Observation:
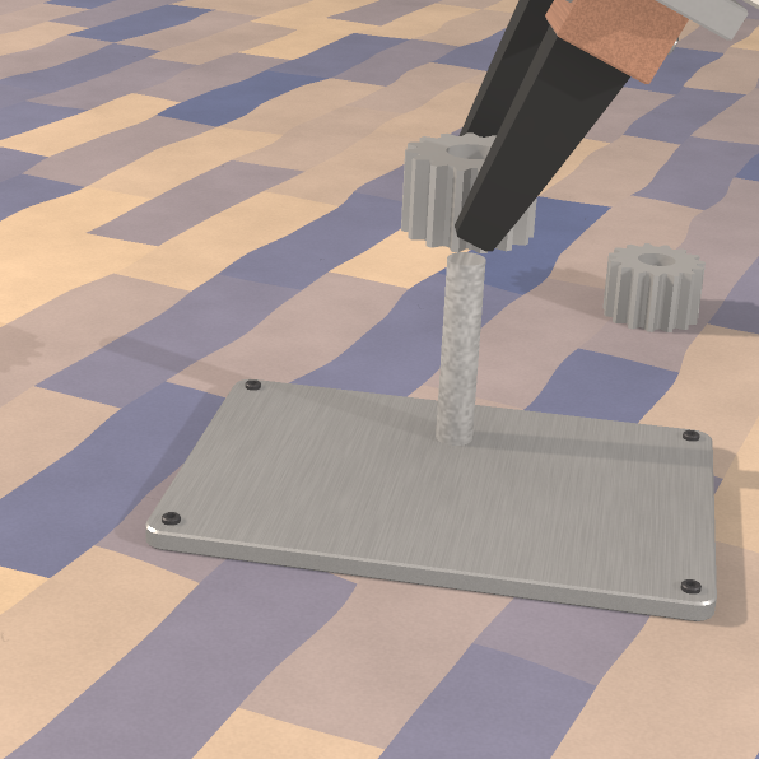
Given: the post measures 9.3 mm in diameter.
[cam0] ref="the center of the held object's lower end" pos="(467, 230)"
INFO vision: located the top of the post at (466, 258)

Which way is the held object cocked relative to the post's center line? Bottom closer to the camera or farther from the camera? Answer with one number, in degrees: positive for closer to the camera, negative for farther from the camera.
0

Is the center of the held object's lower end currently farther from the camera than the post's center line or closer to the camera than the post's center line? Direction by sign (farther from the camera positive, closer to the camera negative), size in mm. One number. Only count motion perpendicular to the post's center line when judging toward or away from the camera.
-26

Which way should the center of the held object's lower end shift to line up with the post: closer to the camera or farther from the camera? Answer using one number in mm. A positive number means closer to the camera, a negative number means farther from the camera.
-26
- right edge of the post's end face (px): (485, 260)
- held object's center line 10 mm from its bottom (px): (470, 187)
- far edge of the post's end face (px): (466, 252)
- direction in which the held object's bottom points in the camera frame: [-0.03, 0.92, 0.40]
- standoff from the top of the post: 16 mm
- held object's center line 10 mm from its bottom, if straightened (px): (470, 187)
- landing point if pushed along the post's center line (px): (462, 297)
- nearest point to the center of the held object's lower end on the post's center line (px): (470, 195)
